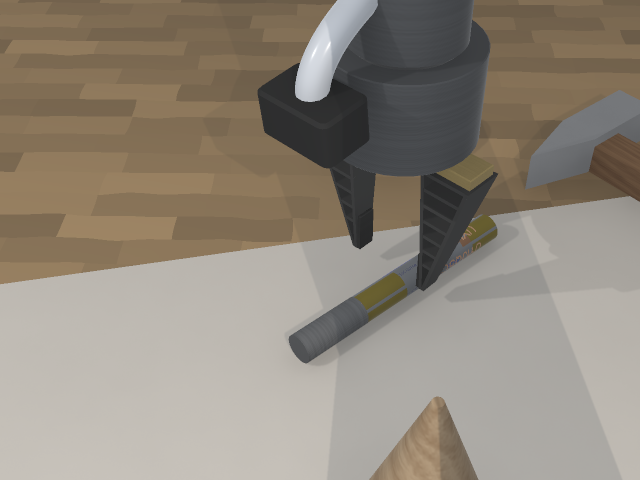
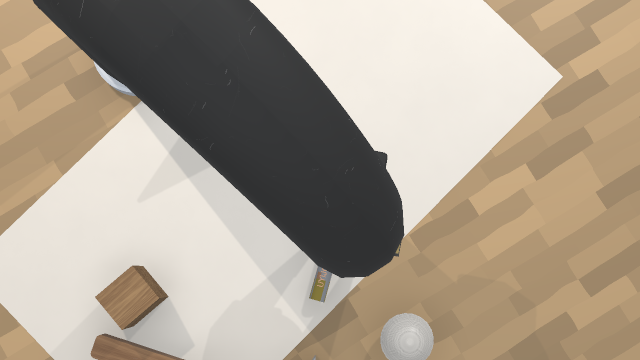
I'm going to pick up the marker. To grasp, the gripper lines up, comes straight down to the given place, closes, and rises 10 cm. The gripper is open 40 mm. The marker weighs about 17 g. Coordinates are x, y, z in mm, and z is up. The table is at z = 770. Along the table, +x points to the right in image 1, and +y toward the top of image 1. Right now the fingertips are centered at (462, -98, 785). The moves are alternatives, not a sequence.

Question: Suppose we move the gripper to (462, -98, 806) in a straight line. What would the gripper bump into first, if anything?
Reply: Nothing

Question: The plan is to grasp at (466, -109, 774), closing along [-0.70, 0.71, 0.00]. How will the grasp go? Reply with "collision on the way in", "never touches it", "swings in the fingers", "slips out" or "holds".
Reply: holds

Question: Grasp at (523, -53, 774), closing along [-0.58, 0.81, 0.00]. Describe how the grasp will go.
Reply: The fingers miss it, and close on air.

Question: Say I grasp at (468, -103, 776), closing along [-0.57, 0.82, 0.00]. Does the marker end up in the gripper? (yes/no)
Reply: yes

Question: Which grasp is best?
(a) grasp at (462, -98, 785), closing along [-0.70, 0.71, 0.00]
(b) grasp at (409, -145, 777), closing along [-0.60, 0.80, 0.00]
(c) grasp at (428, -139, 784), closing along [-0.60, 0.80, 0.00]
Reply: (b)

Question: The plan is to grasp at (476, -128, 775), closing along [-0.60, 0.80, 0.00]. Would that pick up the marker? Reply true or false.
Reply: false

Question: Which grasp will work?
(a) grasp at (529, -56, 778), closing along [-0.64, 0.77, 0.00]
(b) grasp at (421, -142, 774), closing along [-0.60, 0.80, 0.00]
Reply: (b)

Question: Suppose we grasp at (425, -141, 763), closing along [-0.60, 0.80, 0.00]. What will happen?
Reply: A finger hits the table on the way in.

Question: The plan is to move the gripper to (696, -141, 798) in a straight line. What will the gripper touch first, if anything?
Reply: The block
